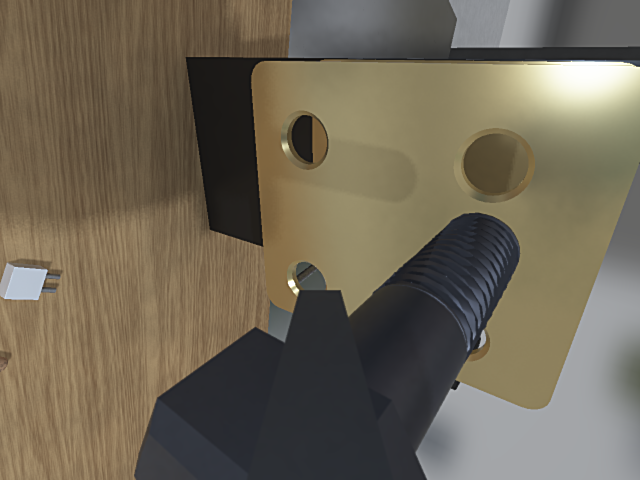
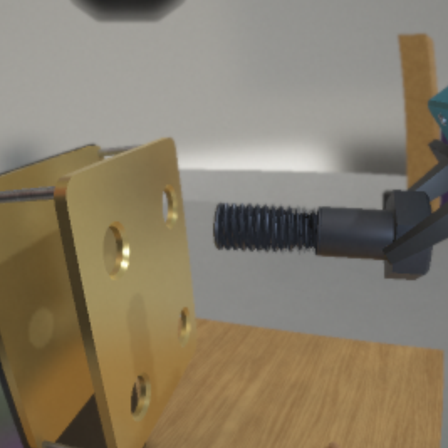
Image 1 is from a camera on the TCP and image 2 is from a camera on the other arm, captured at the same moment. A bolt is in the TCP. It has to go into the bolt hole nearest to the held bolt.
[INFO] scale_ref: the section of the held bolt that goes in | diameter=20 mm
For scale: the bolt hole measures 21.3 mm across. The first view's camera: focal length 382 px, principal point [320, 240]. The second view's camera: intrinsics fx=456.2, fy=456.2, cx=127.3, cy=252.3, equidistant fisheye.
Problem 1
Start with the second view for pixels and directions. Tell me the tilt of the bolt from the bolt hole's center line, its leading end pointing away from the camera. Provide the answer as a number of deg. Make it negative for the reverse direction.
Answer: -1
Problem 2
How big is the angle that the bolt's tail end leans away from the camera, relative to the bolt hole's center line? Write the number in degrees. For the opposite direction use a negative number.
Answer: +1
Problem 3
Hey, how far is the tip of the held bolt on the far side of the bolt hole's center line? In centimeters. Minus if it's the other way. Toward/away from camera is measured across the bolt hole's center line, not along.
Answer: +0.77
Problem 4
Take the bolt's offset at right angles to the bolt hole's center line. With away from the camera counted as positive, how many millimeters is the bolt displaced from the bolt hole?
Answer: 7.7 mm
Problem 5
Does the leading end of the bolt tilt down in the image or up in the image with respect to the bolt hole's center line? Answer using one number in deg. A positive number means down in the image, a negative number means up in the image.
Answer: -4
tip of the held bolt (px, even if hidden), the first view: [479, 248]
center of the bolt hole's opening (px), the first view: [492, 166]
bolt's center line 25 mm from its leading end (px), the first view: [444, 292]
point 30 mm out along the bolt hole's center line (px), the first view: [470, 191]
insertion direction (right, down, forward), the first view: [0.54, -0.37, 0.76]
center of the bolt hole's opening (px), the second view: [116, 250]
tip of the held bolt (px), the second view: [218, 226]
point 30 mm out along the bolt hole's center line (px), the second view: [184, 250]
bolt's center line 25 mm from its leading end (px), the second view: [279, 229]
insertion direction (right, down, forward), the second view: [-0.91, 0.00, 0.42]
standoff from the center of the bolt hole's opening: 4.24 cm
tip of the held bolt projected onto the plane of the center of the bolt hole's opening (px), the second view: [124, 228]
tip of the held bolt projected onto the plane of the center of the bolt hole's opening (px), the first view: [507, 199]
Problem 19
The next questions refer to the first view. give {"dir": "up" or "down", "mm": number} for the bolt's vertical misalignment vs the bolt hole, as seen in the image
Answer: {"dir": "down", "mm": 10.4}
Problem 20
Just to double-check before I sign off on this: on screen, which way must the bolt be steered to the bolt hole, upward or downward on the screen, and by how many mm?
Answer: Upward, 10.4 mm
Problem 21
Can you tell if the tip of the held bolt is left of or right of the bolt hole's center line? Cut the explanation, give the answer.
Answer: right
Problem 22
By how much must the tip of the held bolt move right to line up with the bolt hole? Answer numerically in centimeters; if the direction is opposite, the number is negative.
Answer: -0.68
